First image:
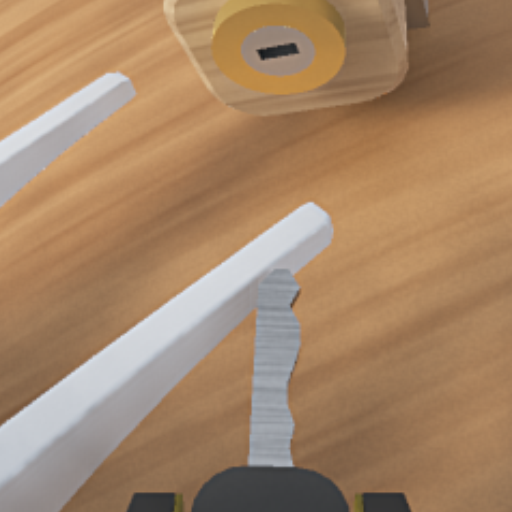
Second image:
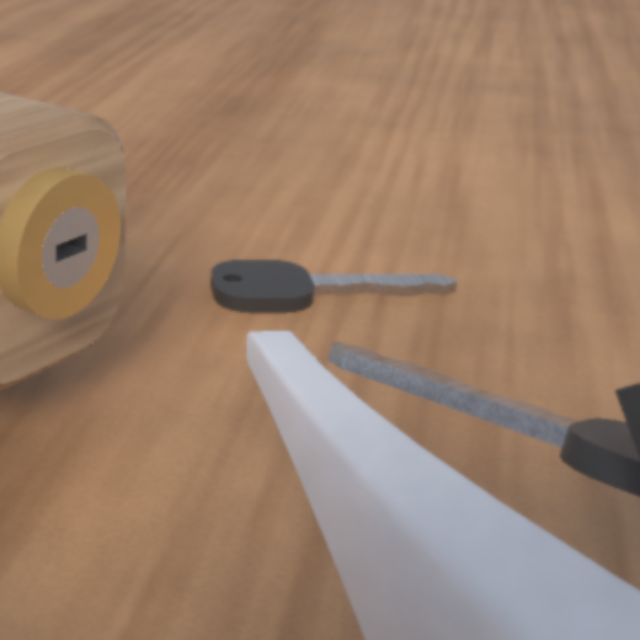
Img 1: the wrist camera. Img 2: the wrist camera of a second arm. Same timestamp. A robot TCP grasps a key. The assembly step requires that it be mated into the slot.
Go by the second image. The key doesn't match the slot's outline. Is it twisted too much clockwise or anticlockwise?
clockwise
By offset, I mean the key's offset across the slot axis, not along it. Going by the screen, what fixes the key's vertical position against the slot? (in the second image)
Bring it higher
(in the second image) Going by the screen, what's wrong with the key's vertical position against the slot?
It's low
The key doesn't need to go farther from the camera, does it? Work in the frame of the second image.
No, it doesn't.
